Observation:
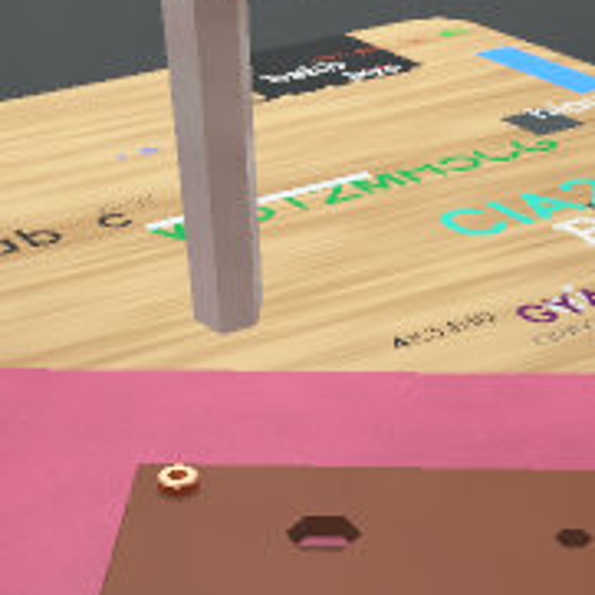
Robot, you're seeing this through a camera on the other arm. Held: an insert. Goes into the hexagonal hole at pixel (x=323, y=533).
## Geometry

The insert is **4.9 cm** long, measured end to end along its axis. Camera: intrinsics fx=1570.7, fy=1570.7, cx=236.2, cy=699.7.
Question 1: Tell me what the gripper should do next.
Swing the insert's top 20° farther from the camera, pivoting on its tip. Turn it 23° clockwise, as seen from its top. Shift the insert 9.3 mm right and 0.7 mm closer to the camera. Then push it straight in.
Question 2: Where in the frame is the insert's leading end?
x=228, y=309
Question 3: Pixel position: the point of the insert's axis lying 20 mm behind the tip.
x=215, y=139
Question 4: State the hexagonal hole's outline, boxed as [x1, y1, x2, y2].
[286, 515, 359, 551]
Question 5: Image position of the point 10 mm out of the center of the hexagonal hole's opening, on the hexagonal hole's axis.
x=323, y=451
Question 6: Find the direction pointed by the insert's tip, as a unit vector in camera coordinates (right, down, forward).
[0.05, 0.54, 0.84]
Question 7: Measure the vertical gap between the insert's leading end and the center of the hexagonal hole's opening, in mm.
25.7
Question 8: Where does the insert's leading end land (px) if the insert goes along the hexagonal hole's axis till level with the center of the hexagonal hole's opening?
x=237, y=532
